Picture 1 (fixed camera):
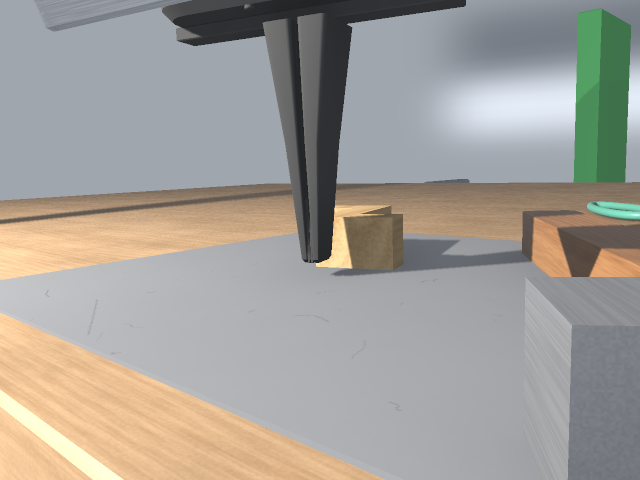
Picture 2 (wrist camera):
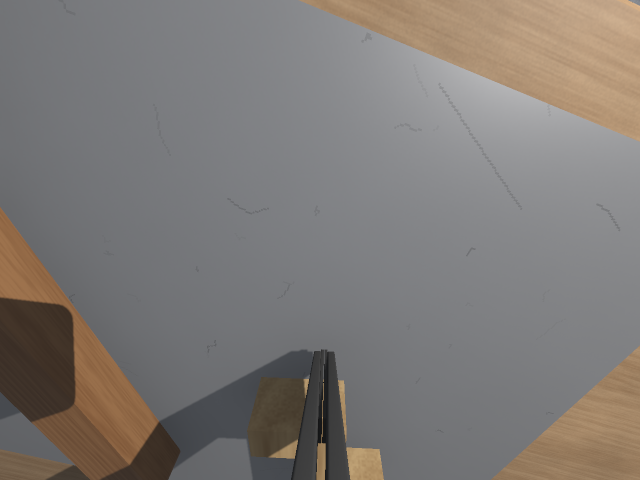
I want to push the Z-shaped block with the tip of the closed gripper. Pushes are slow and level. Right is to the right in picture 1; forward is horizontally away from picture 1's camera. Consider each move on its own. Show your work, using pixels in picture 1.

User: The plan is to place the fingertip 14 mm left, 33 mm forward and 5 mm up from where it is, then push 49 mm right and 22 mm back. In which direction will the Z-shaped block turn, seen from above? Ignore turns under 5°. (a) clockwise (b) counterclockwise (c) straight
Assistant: Center of mass: [356, 233]
Path: [289, 240] to [390, 243]
Looking along the push, its line passes 30 mm right of the center of mass.
Pushing on the right turns it counterclockwise.
Answer: b

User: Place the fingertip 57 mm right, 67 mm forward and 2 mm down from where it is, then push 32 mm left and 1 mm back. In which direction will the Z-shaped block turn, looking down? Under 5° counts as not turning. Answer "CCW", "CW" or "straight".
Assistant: Center of mass: [356, 233]
Path: [417, 240] to [361, 242]
Looking along the push, its line passes 15 mm right of the center of mass.
Pushing on the right turns it counterclockwise.
Answer: CCW

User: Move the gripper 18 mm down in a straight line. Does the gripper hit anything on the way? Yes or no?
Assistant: Path of the gripper's tip: [317, 260] to [318, 299]
Height above the table: 7 mm to -12 mm
After 7 mm, a finger hits the table at [309, 278].
Answer: Yes

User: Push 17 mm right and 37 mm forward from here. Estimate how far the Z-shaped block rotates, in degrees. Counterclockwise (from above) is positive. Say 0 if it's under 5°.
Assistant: Center of mass: [356, 233]
Path: [317, 260] to [349, 247]
Looking along the push, its line passes 1 mm right of the center of mass.
That leaves almost no lever to turn it.
Answer: 0

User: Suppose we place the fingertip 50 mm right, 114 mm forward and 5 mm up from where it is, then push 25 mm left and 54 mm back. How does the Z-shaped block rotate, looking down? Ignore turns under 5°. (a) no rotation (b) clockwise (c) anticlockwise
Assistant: Center of mass: [356, 233]
Path: [392, 220] to [361, 231]
Looking along the push, its line passes 1 mm right of the center of mass.
That leaves almost no lever to turn it.
Answer: a
